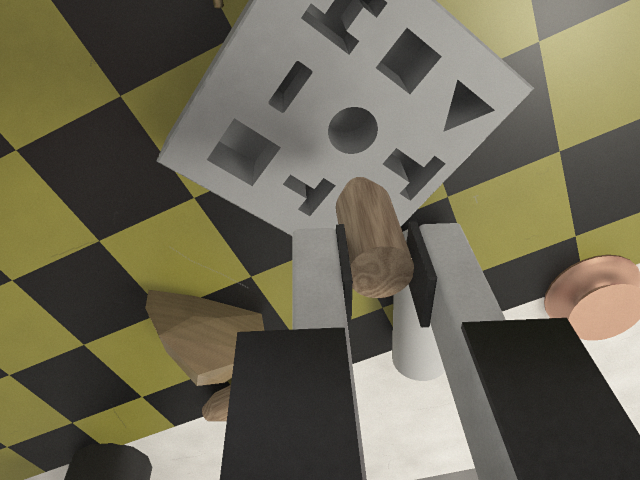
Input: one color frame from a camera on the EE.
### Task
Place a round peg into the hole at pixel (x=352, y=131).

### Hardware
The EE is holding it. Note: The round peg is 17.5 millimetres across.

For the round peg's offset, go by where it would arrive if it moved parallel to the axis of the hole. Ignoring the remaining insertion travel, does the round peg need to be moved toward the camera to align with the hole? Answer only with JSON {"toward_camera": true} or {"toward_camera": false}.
{"toward_camera": true}
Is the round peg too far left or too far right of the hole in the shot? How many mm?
Left, 3.2 mm
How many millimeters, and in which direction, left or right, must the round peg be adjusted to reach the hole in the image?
3.2 mm, right
